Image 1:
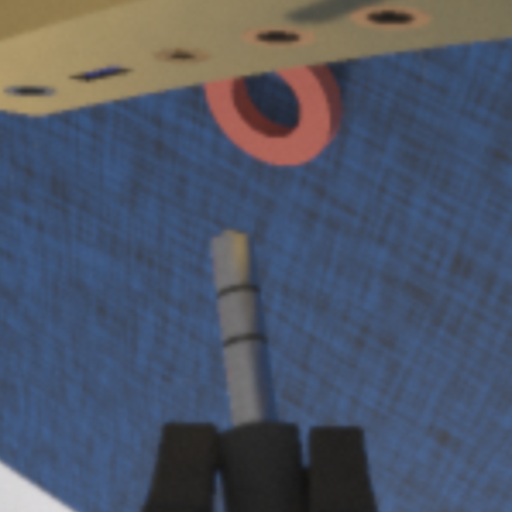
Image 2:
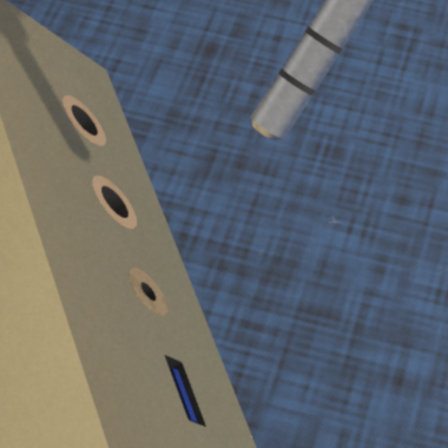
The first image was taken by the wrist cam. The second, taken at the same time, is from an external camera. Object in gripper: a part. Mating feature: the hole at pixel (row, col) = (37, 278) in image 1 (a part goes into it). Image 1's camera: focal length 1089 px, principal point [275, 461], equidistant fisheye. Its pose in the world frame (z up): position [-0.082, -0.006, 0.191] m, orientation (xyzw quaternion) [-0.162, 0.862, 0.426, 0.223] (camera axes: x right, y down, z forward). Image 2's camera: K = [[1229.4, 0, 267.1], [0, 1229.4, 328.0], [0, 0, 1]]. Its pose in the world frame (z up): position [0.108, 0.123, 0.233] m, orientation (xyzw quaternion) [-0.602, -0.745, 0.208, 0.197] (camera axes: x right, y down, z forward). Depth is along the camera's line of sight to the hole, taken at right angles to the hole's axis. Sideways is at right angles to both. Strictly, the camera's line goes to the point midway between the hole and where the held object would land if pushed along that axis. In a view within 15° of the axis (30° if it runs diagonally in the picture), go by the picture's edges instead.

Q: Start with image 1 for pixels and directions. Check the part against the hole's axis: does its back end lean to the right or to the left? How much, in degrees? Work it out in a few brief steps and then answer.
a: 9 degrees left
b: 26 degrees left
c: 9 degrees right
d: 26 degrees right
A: Tip at [231, 236]
30 mm back along its center line: [257, 432]
If it were straight, that would be at [226, 438]
The difference has a component of 31.0 px to the right
At about 6.96 px/mm, that's 31.0 / 6.96 = 4.5 mm
Its back end leans asin(4.5 / 30) = 9° that way, so its tip points to the left
So: c

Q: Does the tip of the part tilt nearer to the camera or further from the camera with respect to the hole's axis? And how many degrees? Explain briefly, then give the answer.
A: If it were straight, the part would be seen about 85° from end-on
It's seen about 66° from end-on
Its back end leans 85 - 66 = 19° nearer to the camera, so its tip points further from the camera
So: 19 degrees further

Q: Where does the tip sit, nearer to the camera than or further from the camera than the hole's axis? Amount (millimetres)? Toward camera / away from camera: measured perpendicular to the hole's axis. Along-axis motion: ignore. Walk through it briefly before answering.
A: Image 1: tip at [231, 236], hole at [278, 37]
Image 2: tip at [264, 133], hole at [114, 202]
Let g be the gap along the axis, d the offset away from image 1's camera, and s the offset to the right in image 1
s ≈ -6.0 mm
In image 1 it looks 29.4 mm out along the axis: 0.96 g + 0.27 d + 0.01 s = 29.4
In image 2 it looks 5.9 mm across the axis (down is positive): 0.99 d - 0.13 s = 5.9
Solving: g = 29.2 mm, d = 5.2 mm
So: 5.2 mm further

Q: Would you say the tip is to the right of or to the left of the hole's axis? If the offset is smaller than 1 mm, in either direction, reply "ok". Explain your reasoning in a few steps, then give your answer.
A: Tip at [231, 236], hole at [278, 37]
Gap along the axis ≈ 29.1 mm
Pushed straight in, it lands at [237, 45]
Its miss has a component of 41.0 px to the left
Scale that way ≈ 6.82 px/mm
Offset = 41.0 / 6.82 = 6.0 mm
So: Left

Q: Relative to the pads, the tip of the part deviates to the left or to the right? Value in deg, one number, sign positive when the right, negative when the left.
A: -9

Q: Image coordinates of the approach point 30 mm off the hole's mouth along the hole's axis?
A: [272, 240]

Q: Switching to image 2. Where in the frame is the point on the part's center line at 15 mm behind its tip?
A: [316, 51]

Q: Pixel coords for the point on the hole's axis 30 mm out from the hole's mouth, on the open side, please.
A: [251, 94]

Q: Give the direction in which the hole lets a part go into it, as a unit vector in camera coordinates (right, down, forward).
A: [-0.77, 0.54, 0.33]

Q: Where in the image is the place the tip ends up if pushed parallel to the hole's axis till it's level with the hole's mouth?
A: [128, 237]

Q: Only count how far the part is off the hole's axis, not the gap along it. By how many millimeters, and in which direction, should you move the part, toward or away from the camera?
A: 5.2 mm away from the camera
